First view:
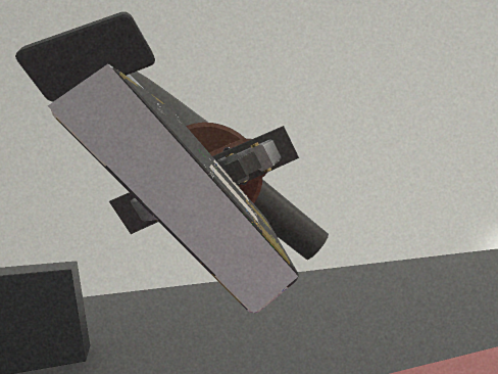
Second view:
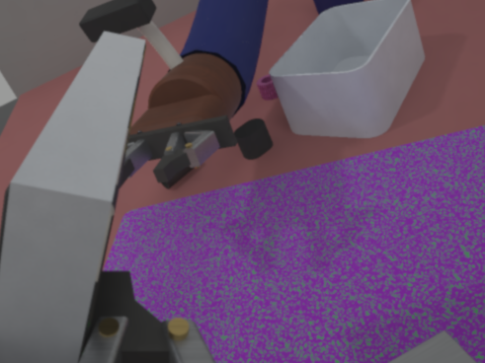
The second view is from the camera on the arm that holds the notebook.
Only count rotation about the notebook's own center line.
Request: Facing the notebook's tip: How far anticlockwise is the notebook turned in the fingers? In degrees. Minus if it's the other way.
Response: 13
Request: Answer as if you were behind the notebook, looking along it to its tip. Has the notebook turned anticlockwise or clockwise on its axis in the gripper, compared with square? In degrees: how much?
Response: 13 degrees clockwise
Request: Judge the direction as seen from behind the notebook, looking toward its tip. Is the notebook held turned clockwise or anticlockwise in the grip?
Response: Clockwise
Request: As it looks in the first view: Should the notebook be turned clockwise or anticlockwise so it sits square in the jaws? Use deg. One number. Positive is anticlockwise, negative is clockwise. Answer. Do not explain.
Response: -13
